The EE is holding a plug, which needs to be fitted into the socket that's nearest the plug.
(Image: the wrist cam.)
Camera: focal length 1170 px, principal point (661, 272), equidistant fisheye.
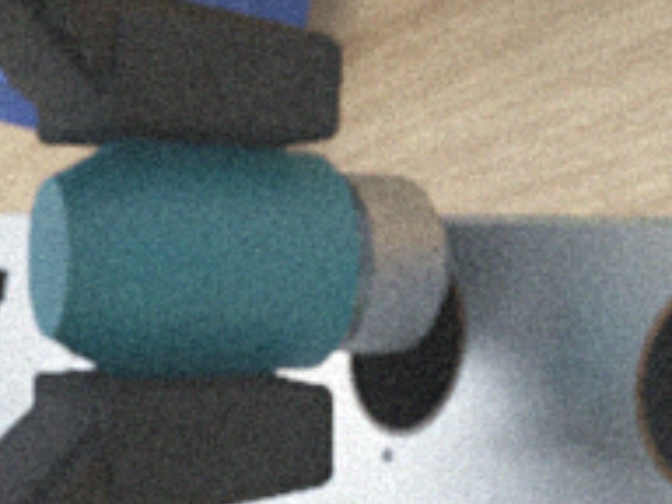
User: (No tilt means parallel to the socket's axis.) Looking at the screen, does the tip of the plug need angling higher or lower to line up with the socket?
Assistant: Lower

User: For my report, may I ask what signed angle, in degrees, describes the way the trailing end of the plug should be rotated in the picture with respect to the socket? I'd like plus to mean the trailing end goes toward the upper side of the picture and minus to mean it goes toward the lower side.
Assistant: +9°

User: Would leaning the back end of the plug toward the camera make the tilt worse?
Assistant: No

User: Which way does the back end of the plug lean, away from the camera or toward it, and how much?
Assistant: Away from the camera, 6 degrees.

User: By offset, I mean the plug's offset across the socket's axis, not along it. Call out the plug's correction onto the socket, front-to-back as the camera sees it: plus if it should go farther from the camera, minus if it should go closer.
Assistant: +1 mm
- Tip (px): (416, 263)
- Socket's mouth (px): (402, 344)
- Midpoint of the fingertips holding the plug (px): (275, 261)
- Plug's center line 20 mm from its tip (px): (250, 260)
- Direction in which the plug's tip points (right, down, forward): [0.70, 0.01, 0.72]
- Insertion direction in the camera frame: [0.60, 0.15, 0.78]
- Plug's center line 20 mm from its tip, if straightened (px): (263, 230)
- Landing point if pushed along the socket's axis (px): (425, 265)
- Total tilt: 11°
